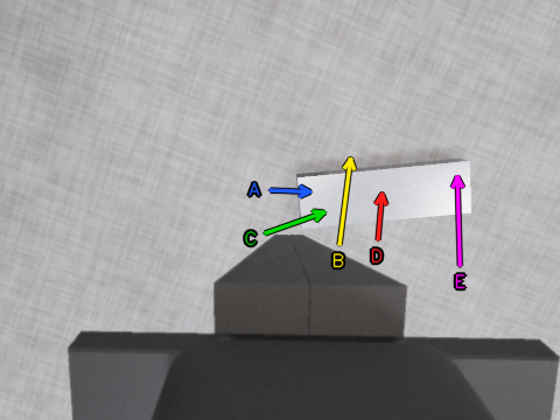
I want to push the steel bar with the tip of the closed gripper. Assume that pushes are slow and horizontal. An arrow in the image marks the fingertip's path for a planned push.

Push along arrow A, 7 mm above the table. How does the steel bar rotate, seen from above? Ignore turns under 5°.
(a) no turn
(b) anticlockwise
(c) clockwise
a
